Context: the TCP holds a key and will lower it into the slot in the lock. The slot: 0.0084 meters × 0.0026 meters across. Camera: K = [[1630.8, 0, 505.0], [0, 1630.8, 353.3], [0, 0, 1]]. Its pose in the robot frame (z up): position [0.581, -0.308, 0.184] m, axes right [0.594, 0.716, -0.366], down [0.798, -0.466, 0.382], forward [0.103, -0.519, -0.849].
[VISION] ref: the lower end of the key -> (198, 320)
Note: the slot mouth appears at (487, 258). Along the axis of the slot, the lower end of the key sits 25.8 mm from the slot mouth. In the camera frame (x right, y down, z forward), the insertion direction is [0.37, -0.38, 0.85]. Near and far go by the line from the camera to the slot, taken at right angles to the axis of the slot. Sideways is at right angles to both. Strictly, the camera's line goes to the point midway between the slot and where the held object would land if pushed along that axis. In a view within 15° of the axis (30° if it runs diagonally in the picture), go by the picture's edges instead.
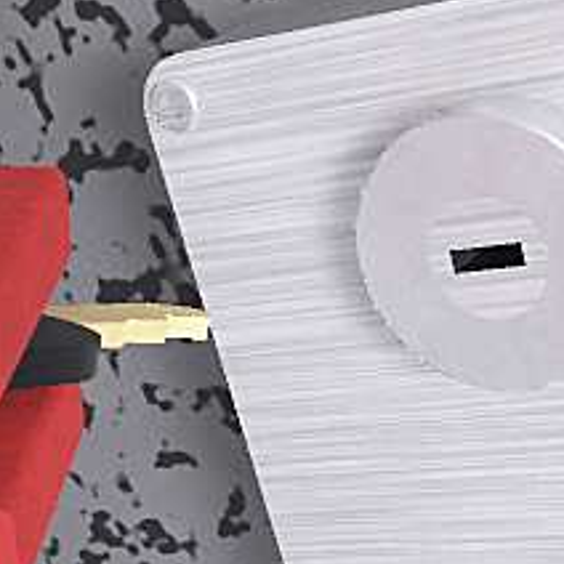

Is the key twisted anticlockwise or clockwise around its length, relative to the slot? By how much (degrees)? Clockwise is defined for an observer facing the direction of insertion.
17 deg clockwise
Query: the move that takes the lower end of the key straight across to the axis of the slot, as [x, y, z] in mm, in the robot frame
[12.6, 15.2, 0.0]
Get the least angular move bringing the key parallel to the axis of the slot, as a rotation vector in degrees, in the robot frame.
[8, 18, 0]
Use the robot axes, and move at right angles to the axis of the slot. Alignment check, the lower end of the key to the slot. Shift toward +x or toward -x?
+x
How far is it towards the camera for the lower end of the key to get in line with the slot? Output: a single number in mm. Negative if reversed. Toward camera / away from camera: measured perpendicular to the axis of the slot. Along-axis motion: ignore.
+15
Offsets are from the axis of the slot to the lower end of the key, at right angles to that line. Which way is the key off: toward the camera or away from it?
Away from the camera, 15 mm.
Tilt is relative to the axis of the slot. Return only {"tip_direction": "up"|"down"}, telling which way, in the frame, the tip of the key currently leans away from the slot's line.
{"tip_direction": "down"}
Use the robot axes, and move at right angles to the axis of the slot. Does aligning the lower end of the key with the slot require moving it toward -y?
No
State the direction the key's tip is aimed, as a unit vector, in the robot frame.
[0.31, -0.13, -0.94]
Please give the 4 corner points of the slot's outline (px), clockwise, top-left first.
(449, 250), (520, 242), (526, 265), (455, 273)
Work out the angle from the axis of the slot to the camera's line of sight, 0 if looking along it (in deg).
30
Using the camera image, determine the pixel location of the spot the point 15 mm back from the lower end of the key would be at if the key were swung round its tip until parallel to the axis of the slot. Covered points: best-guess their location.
(109, 381)
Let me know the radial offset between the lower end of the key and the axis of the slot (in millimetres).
20
